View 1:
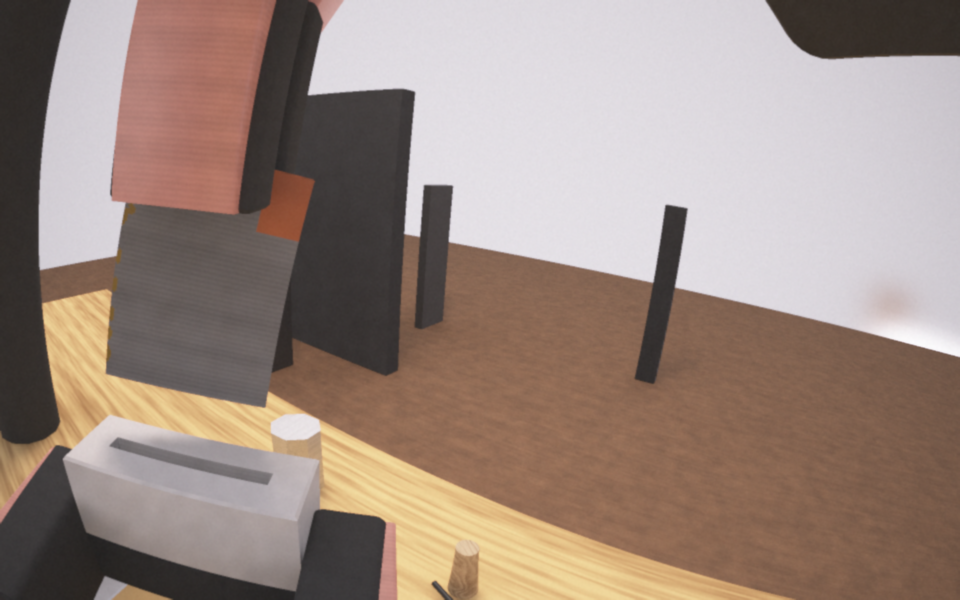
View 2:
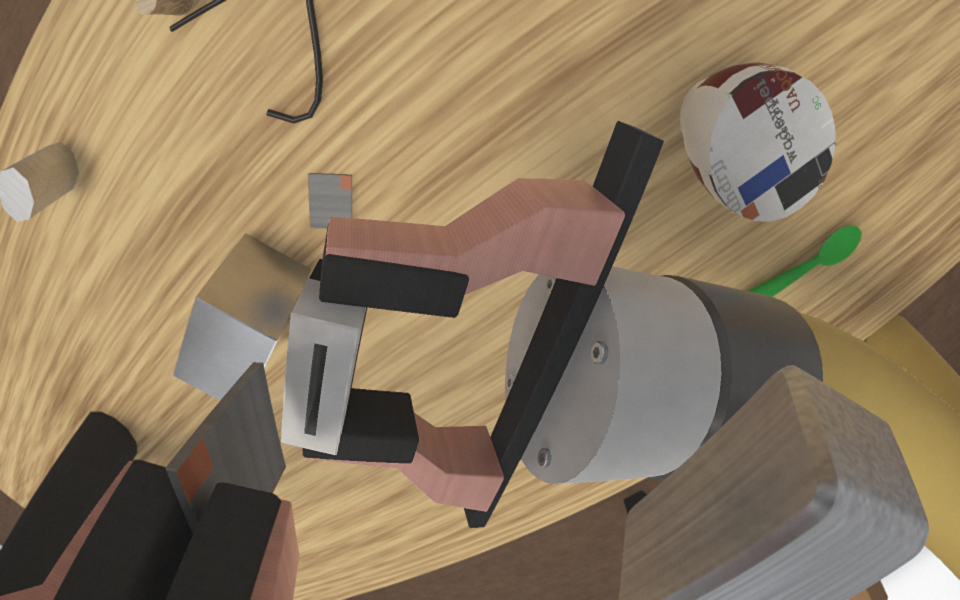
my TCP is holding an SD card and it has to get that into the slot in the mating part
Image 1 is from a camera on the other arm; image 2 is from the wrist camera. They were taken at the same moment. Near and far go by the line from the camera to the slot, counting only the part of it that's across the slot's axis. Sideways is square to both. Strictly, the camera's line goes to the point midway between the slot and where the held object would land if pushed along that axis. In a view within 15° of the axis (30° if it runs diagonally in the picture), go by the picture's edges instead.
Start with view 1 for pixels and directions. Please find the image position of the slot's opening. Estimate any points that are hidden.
(185, 461)

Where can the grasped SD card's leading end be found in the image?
(184, 389)

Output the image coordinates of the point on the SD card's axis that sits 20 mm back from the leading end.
(205, 249)

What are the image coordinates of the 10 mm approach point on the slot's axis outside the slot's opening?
(177, 394)

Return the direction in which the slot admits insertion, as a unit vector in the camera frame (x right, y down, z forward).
[-0.15, 0.95, 0.27]

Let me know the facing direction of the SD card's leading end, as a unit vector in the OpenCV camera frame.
[-0.28, 0.95, 0.14]

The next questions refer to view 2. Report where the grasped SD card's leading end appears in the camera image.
(270, 417)

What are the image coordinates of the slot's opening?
(314, 393)

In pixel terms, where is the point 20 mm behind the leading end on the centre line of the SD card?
(228, 483)

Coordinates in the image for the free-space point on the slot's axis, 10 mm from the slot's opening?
(303, 428)

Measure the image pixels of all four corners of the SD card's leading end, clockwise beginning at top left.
(253, 361), (263, 362), (286, 466), (277, 465)

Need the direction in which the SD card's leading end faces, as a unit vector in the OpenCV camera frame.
[0.00, -0.34, 0.94]

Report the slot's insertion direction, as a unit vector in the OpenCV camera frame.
[-0.06, -0.49, 0.87]

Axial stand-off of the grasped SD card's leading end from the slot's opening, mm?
6.5 mm

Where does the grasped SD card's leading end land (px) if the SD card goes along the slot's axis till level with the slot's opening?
(278, 395)

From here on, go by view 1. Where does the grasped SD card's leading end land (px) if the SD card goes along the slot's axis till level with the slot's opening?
(189, 429)

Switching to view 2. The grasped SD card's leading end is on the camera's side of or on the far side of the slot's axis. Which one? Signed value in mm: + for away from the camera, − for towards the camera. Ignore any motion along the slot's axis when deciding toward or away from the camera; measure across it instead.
4.3

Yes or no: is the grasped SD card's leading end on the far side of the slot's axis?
Yes

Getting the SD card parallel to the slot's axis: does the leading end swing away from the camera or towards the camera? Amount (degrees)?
Towards, 7 deg

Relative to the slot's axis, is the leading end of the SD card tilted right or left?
Right

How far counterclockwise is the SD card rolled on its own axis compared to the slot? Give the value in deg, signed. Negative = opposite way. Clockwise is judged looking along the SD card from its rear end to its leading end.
16

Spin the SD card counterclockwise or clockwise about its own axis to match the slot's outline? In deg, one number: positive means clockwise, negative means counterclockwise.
16

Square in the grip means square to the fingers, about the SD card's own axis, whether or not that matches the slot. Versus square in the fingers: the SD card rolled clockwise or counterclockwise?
Counterclockwise

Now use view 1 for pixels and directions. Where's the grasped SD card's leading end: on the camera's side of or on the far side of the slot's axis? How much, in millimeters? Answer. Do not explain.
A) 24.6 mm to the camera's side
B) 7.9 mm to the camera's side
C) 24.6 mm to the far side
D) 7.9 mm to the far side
D

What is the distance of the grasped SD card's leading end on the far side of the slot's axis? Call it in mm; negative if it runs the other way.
7.9

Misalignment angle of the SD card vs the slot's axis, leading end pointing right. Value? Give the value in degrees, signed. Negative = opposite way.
-10
